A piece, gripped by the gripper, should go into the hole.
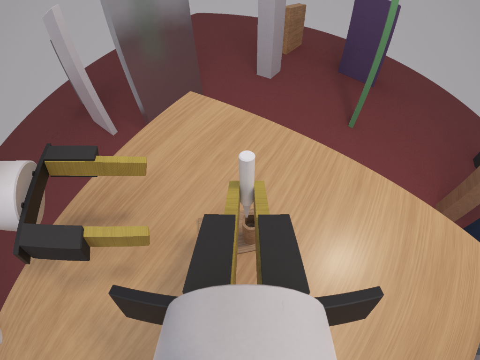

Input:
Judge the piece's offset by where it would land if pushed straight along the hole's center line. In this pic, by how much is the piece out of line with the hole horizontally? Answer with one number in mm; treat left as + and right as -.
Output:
+4.8 mm
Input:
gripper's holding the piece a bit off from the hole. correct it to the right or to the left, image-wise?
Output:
to the right
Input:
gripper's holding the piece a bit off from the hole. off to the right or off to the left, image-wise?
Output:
to the left
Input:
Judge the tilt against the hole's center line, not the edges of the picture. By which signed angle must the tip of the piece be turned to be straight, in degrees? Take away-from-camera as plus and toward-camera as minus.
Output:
+10°
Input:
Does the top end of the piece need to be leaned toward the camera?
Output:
Yes
